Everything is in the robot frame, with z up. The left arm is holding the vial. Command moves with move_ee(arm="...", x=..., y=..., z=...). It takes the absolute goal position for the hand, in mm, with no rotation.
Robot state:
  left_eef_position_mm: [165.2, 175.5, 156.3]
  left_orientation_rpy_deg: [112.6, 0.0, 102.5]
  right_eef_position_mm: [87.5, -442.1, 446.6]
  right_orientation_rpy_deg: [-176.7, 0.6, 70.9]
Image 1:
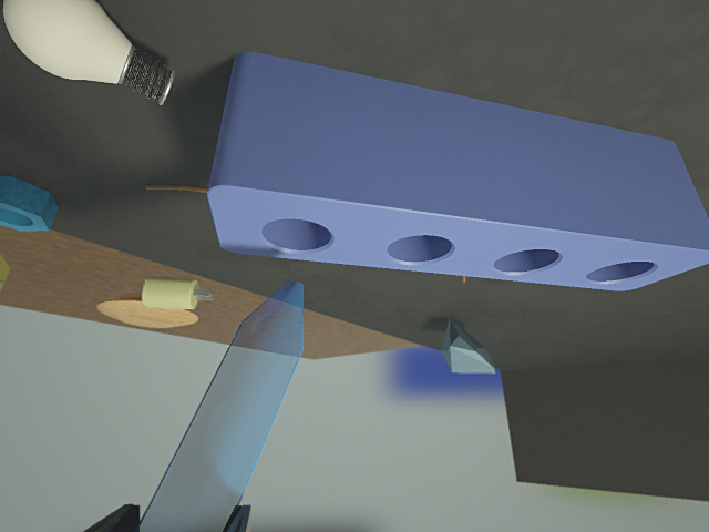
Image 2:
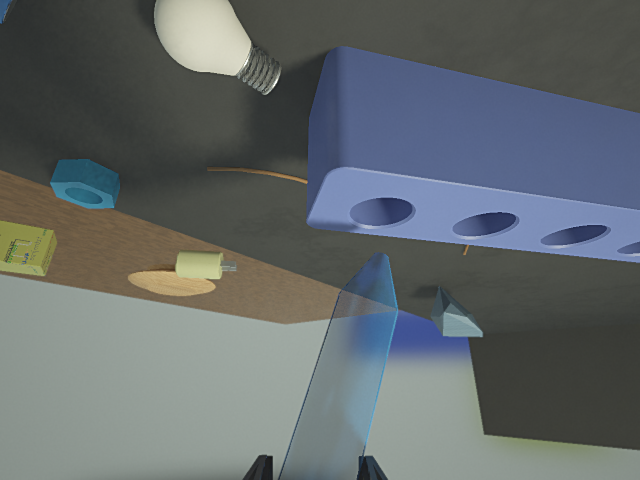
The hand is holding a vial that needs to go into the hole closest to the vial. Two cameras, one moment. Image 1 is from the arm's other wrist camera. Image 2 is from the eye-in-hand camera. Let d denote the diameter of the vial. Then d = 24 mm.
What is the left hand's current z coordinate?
156.3 mm
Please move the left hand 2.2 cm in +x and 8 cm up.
move_ee(arm="left", x=187.2, y=175.5, z=236.3)
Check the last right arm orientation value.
[-176.7, 0.6, 70.9]
